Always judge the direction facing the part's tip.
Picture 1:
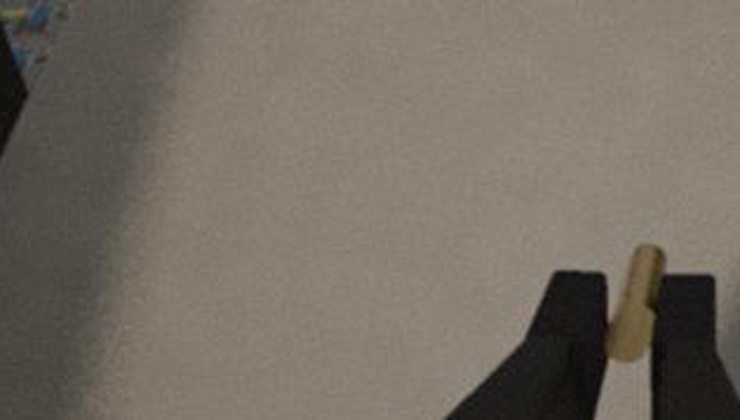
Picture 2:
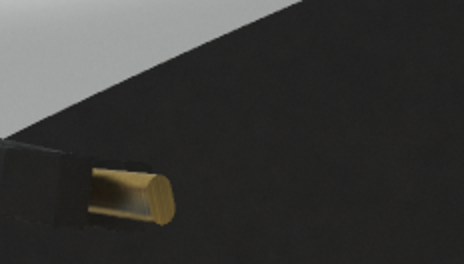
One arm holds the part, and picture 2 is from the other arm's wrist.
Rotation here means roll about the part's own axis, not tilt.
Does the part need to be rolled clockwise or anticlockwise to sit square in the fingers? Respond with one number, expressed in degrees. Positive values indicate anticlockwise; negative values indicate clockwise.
-23
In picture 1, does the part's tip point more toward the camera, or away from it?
Away
